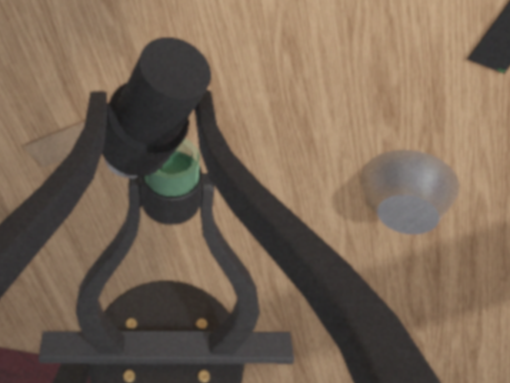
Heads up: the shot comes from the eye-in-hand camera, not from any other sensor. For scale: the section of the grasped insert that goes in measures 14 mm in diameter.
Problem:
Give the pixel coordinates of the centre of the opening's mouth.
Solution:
(172, 156)

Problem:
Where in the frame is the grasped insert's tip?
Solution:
(126, 156)

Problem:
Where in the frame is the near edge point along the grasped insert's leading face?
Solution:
(124, 177)

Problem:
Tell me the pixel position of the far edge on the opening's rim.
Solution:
(171, 140)

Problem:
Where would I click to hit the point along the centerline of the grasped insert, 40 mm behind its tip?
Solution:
(170, 77)

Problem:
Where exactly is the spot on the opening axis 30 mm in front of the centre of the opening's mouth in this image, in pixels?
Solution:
(173, 92)

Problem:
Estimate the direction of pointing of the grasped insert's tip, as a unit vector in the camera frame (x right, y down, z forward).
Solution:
[-0.31, 0.60, 0.74]

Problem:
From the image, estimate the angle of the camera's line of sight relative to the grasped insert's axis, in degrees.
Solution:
32 degrees

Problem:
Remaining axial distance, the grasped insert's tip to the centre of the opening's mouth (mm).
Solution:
26.8 mm

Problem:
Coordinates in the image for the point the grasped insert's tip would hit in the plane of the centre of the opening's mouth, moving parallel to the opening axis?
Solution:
(128, 213)

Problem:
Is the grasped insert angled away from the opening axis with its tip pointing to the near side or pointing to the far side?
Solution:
far side

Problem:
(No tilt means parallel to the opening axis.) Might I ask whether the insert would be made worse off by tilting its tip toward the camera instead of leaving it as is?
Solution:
No

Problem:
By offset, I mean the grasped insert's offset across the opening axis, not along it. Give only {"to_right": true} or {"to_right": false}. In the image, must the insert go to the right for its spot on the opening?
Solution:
{"to_right": true}

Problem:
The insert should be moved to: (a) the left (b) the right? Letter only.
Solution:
b

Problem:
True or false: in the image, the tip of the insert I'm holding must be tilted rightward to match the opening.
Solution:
True

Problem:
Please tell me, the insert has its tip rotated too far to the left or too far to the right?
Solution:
Too far to the left.

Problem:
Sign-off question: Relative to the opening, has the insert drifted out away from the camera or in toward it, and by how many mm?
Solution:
In toward the camera, 22.4 mm
